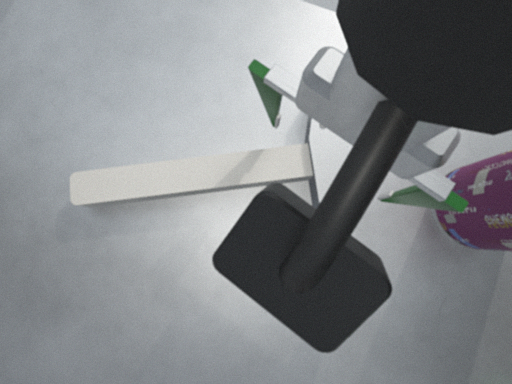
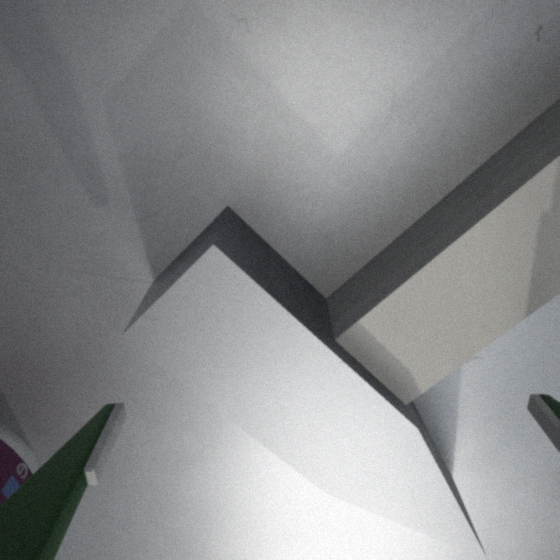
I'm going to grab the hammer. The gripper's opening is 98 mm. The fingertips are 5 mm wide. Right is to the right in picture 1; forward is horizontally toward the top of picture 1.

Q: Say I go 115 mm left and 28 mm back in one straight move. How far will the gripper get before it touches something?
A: About 16 mm
